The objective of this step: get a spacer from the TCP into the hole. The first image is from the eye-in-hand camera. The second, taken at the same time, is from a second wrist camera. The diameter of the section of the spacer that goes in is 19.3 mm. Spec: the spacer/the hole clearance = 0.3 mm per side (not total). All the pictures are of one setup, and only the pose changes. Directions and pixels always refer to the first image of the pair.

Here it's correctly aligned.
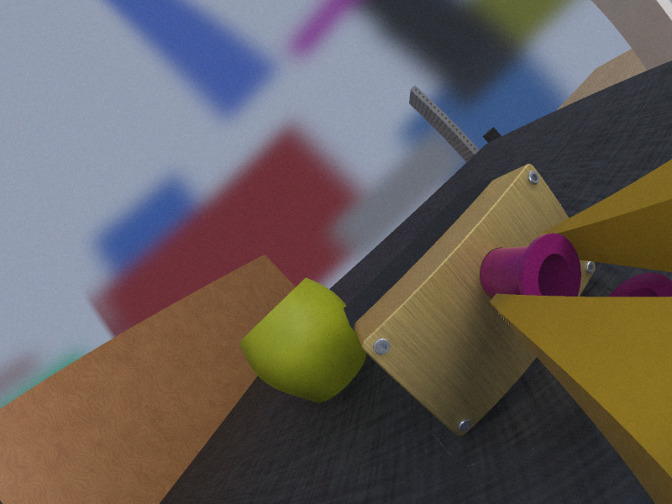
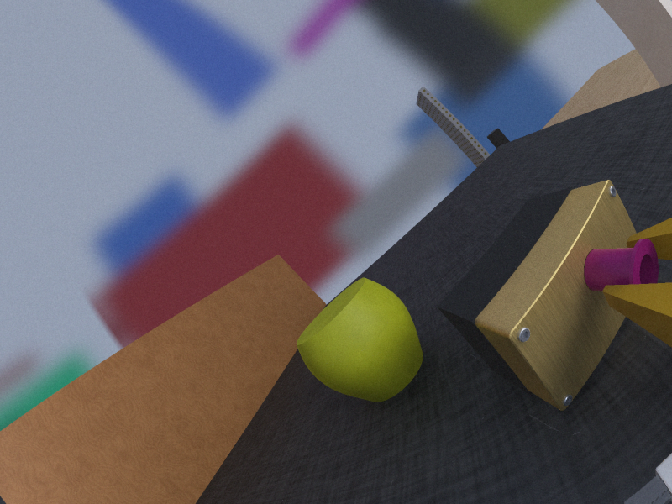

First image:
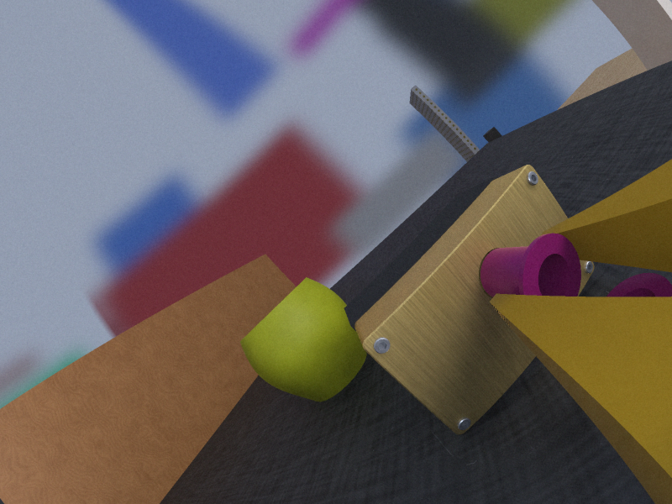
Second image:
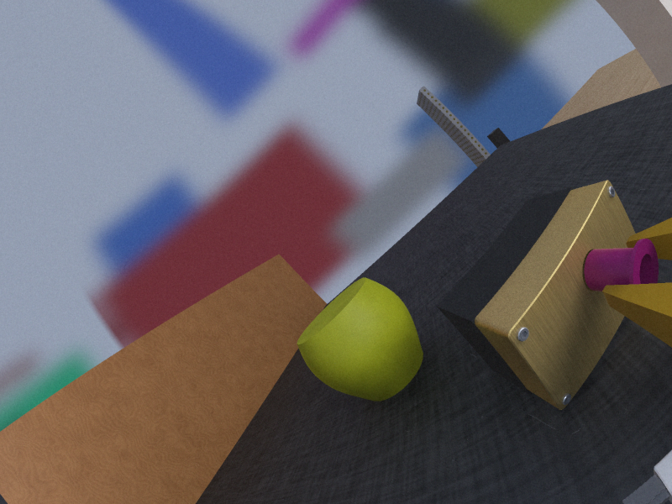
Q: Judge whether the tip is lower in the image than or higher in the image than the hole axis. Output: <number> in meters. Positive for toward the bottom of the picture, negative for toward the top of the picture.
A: -0.0001
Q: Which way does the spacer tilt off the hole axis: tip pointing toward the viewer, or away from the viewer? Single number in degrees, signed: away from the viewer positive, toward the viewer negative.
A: 0.1
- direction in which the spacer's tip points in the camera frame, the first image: [-0.05, 0.01, 1.00]

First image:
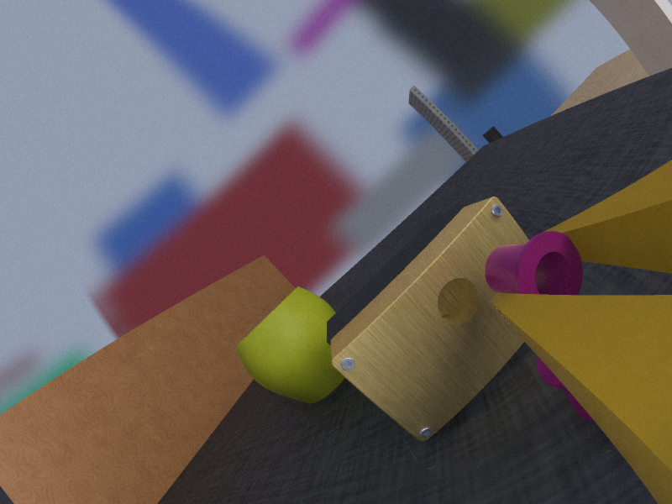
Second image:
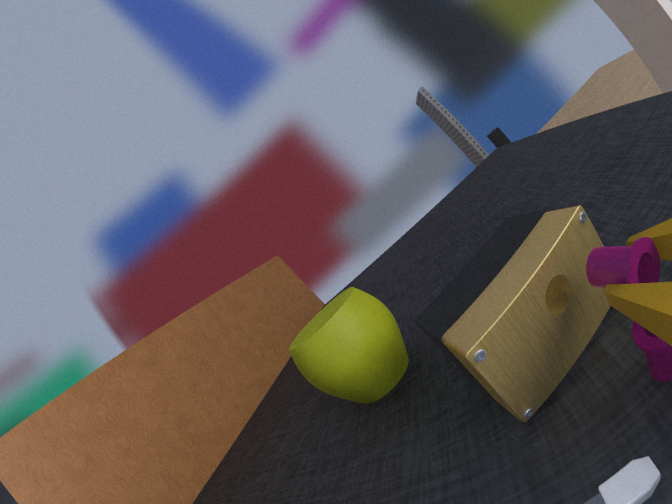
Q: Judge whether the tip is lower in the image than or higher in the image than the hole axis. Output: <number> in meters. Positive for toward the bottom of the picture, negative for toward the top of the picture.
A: -0.0158
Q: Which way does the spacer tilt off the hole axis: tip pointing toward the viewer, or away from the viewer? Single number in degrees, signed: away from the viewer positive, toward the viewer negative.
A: 5.6
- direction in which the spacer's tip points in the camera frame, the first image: [0.05, -0.01, 1.00]

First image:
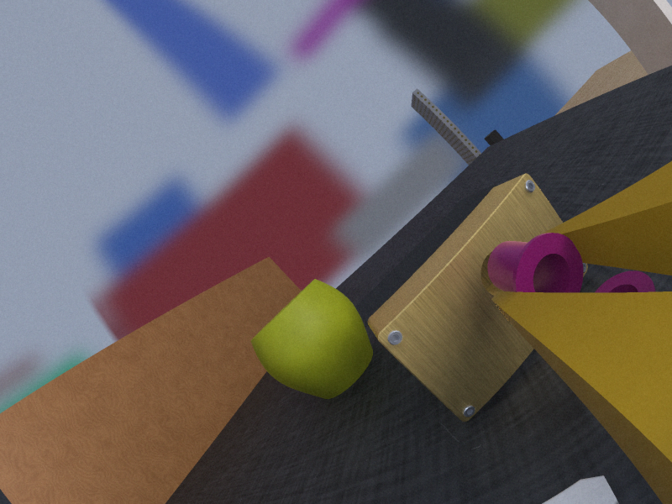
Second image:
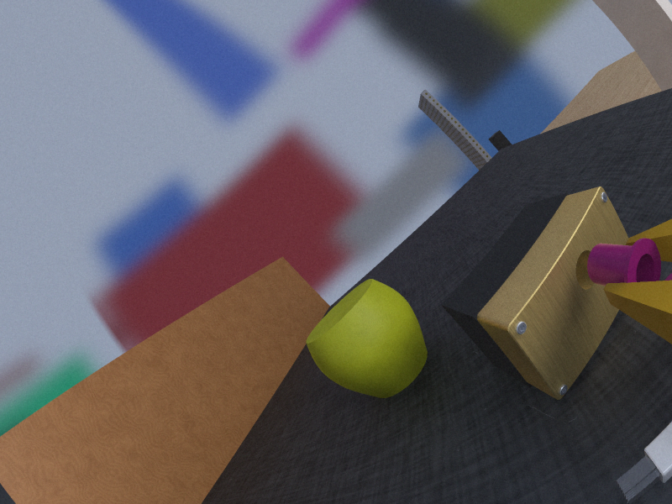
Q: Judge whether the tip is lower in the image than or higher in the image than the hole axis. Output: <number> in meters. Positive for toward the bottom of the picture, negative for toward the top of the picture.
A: -0.0029
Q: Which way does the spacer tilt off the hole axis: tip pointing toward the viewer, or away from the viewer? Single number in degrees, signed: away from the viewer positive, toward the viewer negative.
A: 8.6
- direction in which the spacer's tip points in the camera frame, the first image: [0.11, -0.08, 0.99]
